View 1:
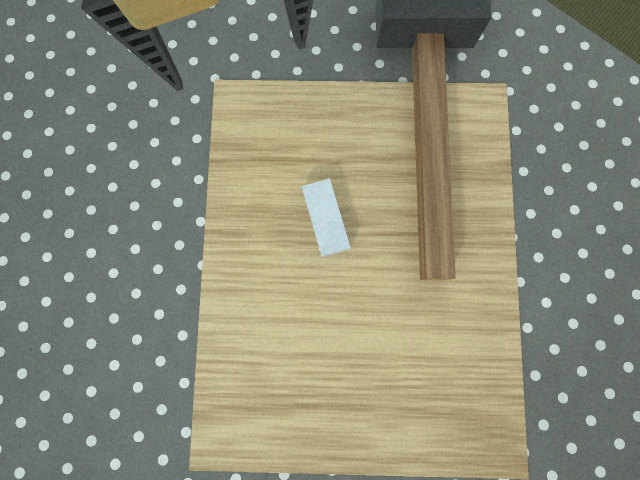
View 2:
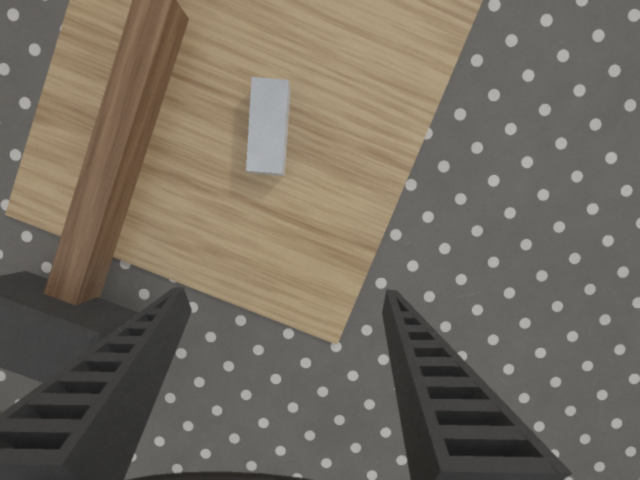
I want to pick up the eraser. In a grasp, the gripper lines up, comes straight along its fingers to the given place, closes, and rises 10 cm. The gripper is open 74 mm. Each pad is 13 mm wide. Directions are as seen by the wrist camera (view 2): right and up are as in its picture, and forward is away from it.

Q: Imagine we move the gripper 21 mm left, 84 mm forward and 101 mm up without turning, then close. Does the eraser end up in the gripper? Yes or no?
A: Yes

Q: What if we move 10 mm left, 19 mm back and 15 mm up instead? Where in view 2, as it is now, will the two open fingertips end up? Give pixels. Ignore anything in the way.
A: (128, 262) and (364, 265)

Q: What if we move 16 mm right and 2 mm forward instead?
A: (231, 298) and (424, 300)
